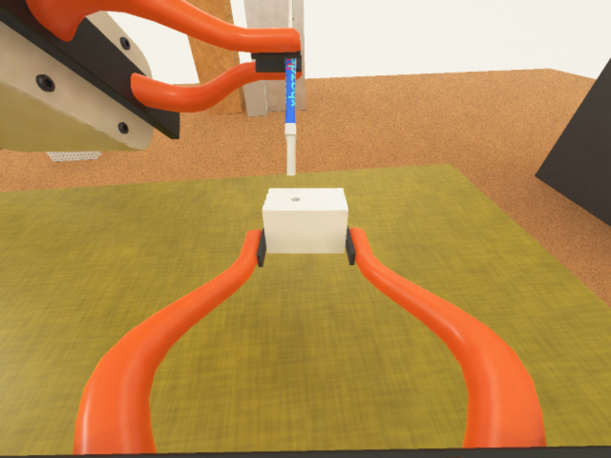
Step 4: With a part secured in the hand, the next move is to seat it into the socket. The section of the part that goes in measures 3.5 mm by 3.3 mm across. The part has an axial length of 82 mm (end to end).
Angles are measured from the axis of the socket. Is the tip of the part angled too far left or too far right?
Too far left
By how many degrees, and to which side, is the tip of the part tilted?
3° to the left
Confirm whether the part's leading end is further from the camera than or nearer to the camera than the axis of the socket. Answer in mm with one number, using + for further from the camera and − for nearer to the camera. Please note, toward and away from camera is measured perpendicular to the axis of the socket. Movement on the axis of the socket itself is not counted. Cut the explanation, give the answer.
-0.2
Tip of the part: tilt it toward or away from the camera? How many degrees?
Away, 35°
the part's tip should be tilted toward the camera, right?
no
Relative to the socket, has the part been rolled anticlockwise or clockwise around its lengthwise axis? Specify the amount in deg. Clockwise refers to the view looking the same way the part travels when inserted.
Unclear from this view: somewhere between 11 degrees clockwise and 40 degrees anticlockwise. I'd look again from closer, or from another side.
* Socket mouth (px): (295,199)
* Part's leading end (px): (290,174)
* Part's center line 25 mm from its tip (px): (290,109)
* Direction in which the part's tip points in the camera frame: [0.00, 1.00, -0.03]
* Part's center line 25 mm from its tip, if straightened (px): (287,100)
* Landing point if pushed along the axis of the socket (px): (291,199)
